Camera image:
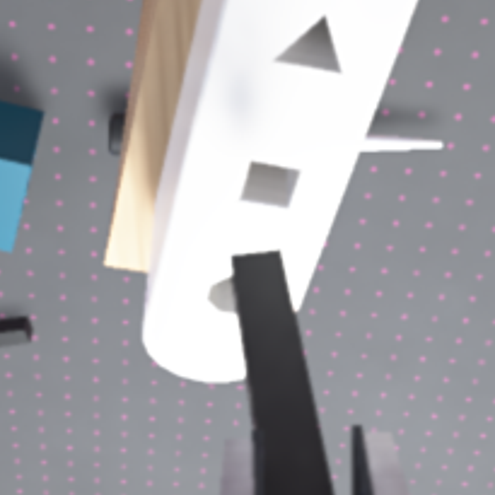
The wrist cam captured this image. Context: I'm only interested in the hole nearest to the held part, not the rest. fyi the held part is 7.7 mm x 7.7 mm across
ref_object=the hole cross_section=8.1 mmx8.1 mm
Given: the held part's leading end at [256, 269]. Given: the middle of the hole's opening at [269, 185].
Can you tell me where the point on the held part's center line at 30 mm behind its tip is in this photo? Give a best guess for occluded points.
[286, 437]
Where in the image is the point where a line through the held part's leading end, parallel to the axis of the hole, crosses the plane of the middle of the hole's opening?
[255, 209]
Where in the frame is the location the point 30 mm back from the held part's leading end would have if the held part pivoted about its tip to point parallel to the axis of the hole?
[259, 441]
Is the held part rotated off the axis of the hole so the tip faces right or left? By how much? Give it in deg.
Left, 6 deg
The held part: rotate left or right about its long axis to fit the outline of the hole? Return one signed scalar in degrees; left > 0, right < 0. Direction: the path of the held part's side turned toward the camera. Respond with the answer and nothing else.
-16
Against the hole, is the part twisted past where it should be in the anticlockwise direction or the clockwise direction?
anticlockwise
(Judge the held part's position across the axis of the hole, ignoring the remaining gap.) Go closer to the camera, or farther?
Closer.
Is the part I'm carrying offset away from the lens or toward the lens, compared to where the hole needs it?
It's offset away from the lens.
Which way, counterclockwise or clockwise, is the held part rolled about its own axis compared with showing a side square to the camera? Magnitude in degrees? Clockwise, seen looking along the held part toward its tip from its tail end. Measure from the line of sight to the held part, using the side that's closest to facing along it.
Clockwise, 5 deg
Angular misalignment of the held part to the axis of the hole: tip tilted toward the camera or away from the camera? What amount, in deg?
Away, 1 deg
